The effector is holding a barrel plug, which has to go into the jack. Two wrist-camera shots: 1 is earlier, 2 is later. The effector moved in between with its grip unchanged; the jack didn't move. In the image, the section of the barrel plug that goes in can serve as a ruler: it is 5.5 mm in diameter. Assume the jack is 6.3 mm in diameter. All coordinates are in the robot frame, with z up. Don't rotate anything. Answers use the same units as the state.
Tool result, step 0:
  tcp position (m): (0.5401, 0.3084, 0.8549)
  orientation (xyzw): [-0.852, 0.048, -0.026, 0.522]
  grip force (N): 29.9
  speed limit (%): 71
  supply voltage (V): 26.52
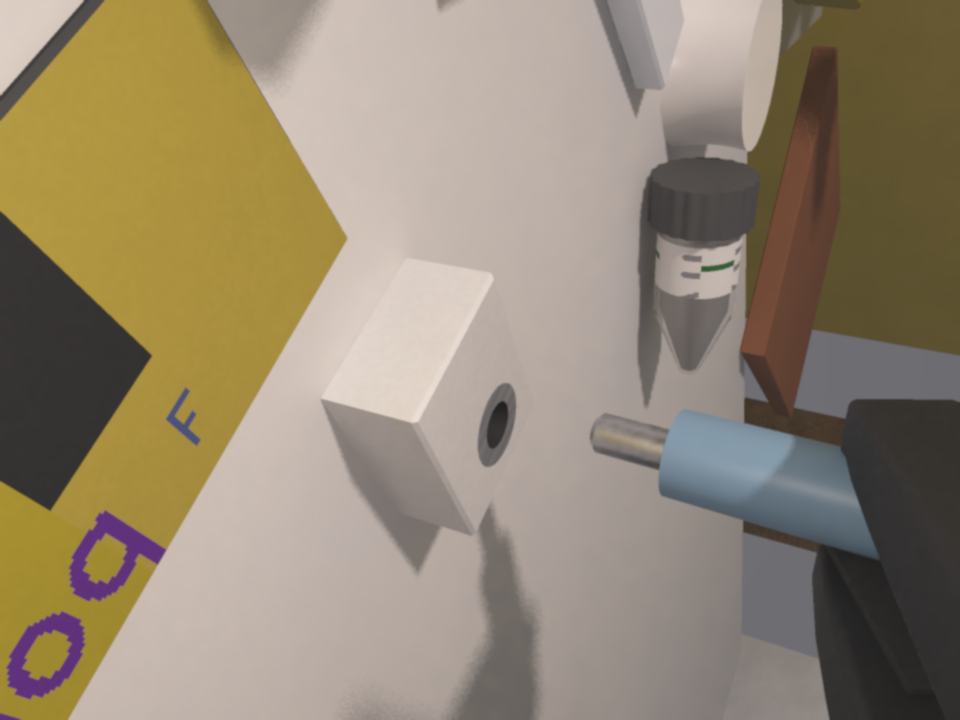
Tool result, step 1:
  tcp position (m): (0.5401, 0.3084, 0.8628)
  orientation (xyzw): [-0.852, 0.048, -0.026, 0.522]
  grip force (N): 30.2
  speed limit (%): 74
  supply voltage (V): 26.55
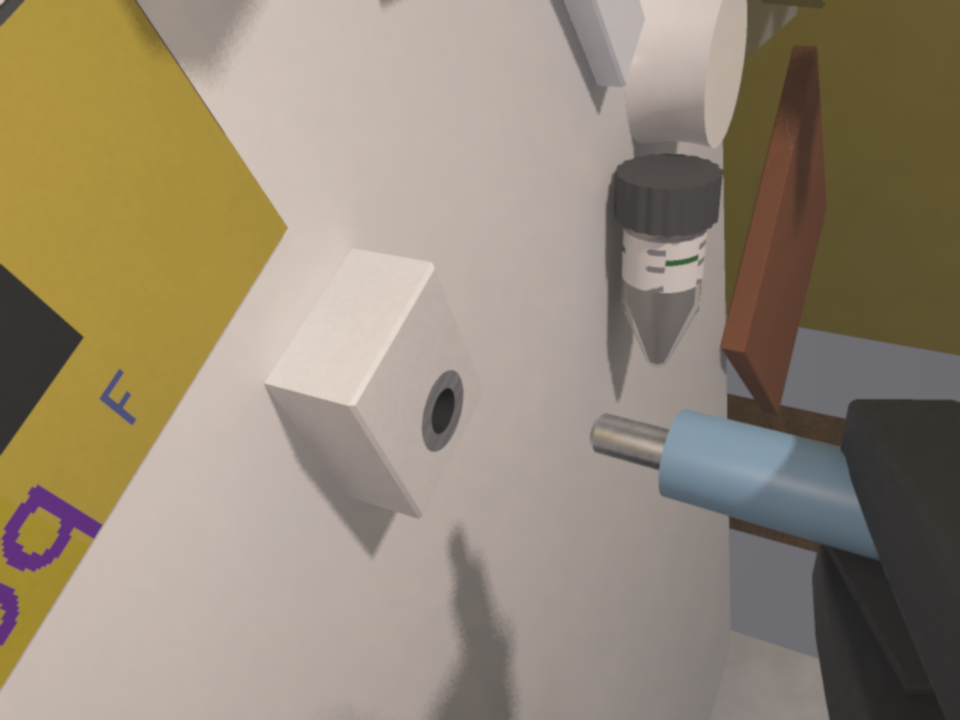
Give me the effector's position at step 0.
(0.5401, 0.3084, 0.8549)
